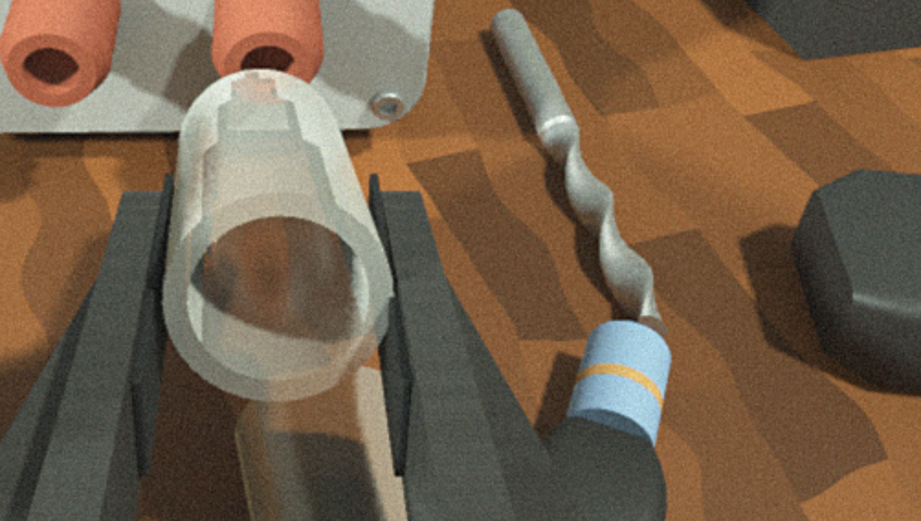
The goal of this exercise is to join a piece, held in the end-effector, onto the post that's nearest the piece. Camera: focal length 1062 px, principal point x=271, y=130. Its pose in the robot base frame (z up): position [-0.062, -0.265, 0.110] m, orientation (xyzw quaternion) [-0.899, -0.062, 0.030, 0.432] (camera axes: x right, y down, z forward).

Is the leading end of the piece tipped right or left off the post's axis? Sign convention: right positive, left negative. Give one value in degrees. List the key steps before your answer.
Leading end at x=259, y=146
30 mm back along its center line: x=272, y=248
If it were straight, that would be at x=261, y=341
The difference has a component of 12.0 px right
At about 10.41 px/mm, that's 12.0 / 10.41 = 1.2 mm
Its rear end leans asin(1.2 / 30) = 2° that way, so its leading end points left
Answer: -2
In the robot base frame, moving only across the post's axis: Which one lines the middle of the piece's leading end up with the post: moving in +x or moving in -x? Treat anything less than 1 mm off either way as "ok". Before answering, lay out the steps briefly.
Move right ≈ 1.3 mm, along [0.99, 0.15, 0.01]
Move away from the camera ≈ -2.0 mm, along [0.01, 0.00, -1.00]
x: 1.3 × 0.99 + -2.0 × 0.01 = 1.3 mm
Answer: +x
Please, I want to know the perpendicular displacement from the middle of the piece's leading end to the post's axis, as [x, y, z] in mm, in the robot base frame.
[1.2, 0.2, 2.0]
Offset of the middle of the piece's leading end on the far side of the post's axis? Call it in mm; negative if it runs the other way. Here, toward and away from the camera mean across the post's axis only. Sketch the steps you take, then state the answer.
Leading end at x=259, y=146, post at x=268, y=69
Gap along the axis ≈ 13.2 mm
Pushed straight on, it lands at x=258, y=82
Its miss has a component of 12.7 px away from the camera
Scale that way ≈ 6.27 px/mm
Offset = 12.7 / 6.27 = 2.0 mm
Answer: +2.0
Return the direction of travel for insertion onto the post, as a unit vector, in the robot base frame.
[-0.15, 0.99, 0.00]
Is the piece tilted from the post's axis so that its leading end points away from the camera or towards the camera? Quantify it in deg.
Away, 21°
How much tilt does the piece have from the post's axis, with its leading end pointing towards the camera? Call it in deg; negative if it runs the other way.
-21
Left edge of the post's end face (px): x=223, y=70
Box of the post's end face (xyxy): [223, 32, 312, 104]
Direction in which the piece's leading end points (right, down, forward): [-0.05, -0.30, 0.95]
